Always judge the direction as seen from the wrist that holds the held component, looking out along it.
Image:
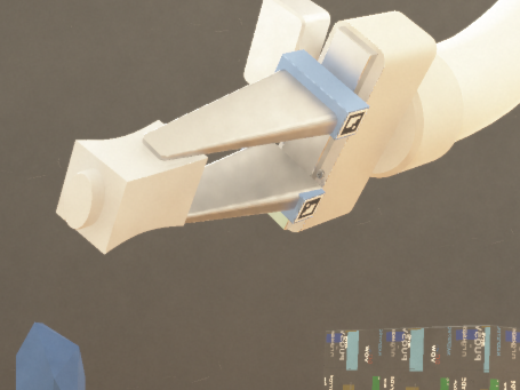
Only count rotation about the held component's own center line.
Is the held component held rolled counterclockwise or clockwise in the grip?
clockwise
